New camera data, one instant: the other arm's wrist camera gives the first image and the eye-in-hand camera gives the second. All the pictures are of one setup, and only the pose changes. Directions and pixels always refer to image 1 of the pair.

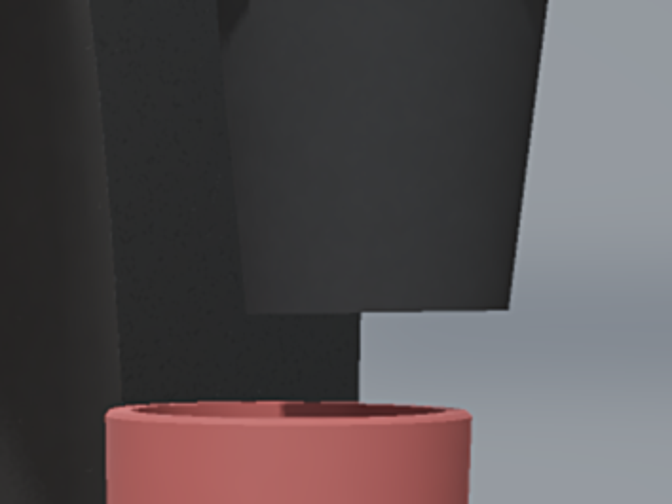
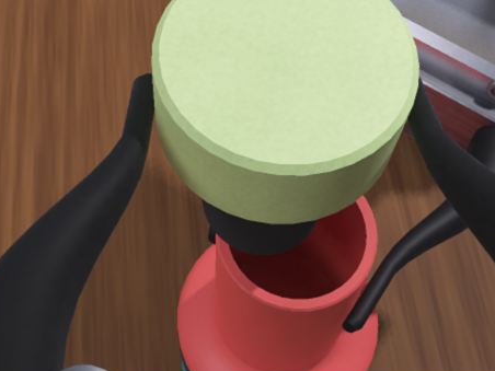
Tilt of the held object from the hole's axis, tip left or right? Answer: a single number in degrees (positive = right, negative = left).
1
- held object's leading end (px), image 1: (376, 312)
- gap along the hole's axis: 8 mm

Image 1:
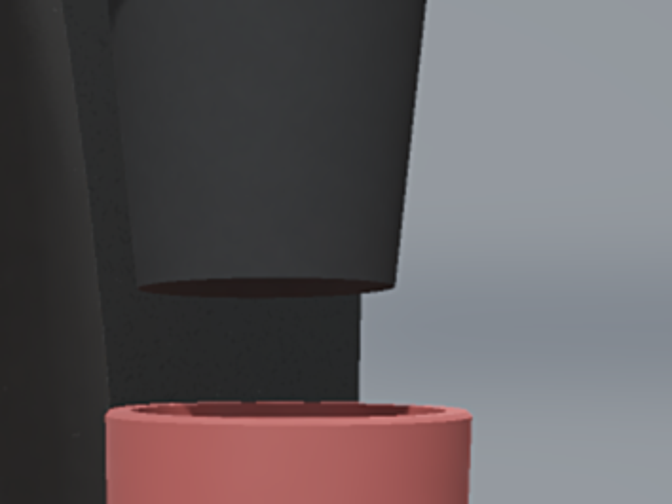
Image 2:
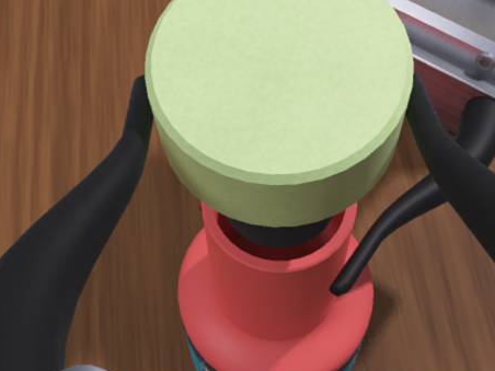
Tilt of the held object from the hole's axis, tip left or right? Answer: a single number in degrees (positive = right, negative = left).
0
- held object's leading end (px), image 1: (266, 288)
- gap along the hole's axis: 10 mm

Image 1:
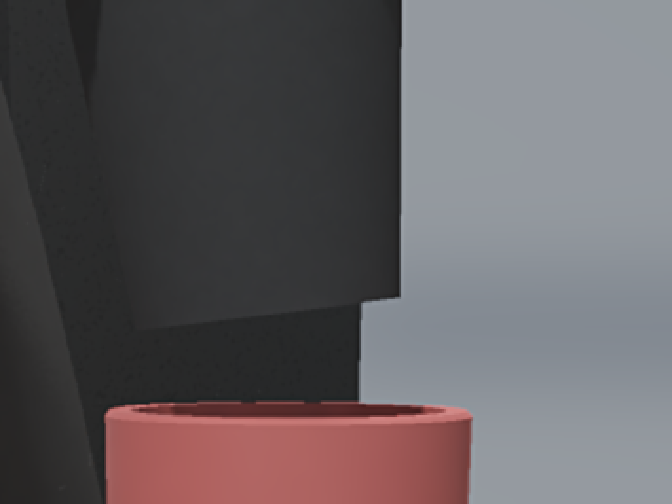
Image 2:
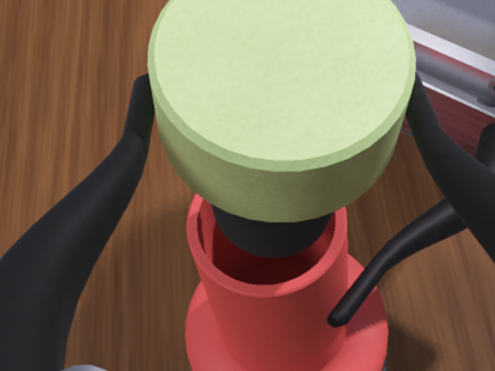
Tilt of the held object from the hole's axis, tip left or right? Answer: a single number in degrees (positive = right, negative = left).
7
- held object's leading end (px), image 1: (267, 314)
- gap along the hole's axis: 8 mm

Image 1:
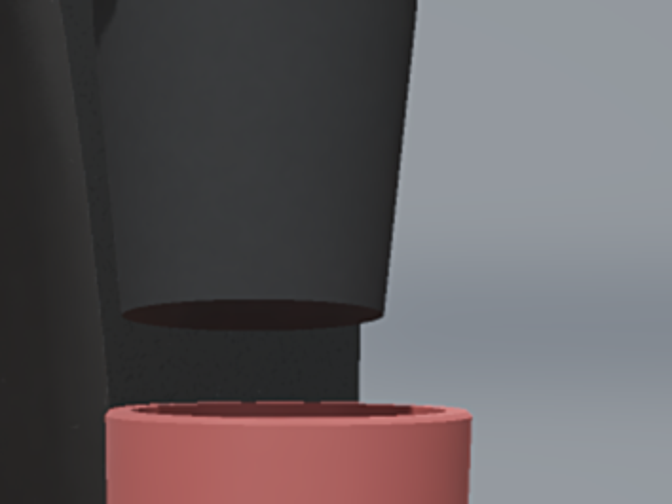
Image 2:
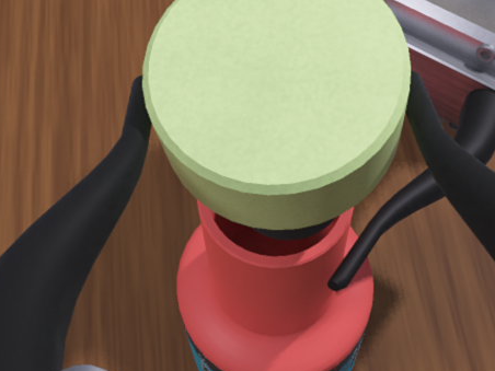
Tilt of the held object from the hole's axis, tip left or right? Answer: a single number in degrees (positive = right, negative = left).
0
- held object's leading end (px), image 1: (252, 316)
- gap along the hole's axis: 7 mm
